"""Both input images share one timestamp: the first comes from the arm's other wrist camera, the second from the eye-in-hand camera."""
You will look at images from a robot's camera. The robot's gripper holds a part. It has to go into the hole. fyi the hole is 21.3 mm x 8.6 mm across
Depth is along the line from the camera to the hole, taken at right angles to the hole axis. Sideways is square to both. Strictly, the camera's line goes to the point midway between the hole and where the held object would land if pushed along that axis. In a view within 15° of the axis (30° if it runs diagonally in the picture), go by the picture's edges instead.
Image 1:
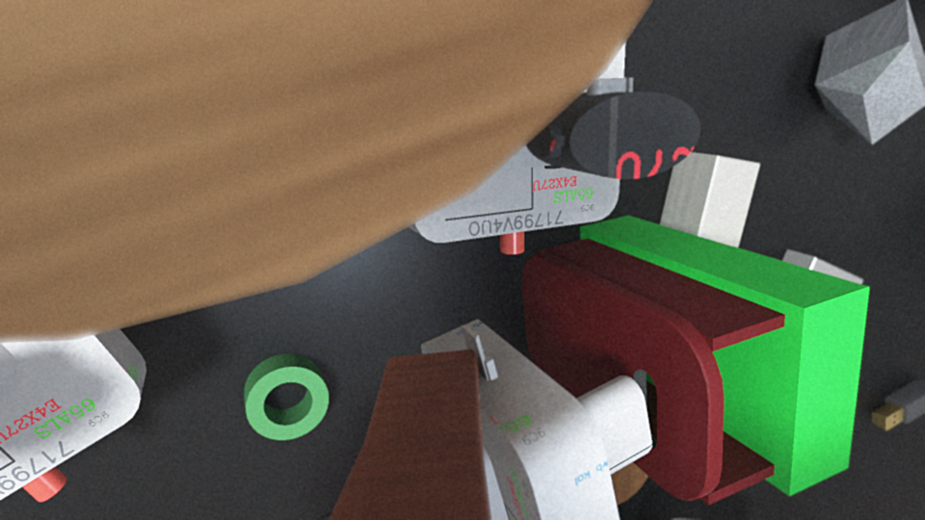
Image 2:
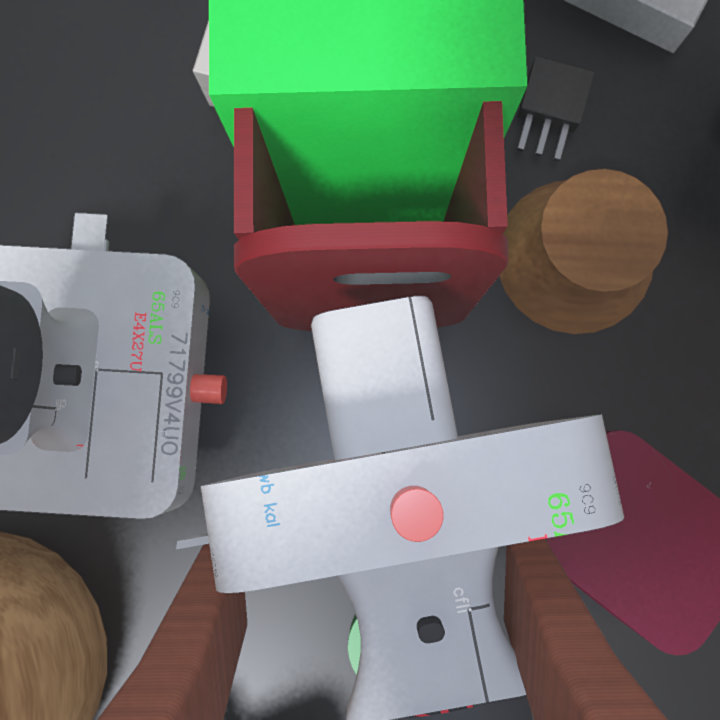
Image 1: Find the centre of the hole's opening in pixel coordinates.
[645, 409]
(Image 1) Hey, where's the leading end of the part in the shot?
[636, 413]
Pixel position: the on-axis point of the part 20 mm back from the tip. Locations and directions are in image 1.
[564, 452]
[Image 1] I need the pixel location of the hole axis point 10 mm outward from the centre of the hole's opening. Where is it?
[611, 421]
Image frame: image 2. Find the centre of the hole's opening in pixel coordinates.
[392, 278]
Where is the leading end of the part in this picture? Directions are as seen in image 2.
[370, 308]
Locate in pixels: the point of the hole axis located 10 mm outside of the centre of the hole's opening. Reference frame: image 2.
[393, 333]
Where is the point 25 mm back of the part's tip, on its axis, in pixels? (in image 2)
[397, 453]
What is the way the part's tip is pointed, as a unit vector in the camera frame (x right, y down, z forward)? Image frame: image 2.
[-0.17, -0.98, 0.11]
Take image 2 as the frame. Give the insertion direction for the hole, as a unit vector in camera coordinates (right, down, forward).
[-0.02, -0.99, 0.10]
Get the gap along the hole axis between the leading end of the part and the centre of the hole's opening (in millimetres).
6.3
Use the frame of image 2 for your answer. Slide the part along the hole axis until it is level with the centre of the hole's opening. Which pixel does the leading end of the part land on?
[369, 272]
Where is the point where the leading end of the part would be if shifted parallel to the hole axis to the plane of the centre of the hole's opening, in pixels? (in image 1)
[659, 404]
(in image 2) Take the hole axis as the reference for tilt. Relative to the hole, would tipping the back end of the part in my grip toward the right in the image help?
No
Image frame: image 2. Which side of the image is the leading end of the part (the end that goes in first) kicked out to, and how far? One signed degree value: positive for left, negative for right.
9°
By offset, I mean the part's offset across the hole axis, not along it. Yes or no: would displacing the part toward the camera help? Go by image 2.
No
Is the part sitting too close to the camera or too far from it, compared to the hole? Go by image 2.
Too close
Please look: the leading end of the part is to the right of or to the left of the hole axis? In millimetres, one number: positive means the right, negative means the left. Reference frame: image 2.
-3.9
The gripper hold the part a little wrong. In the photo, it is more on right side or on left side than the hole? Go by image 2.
Left side
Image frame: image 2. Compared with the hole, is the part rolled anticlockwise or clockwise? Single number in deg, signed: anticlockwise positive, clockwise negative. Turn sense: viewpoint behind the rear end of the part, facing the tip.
0
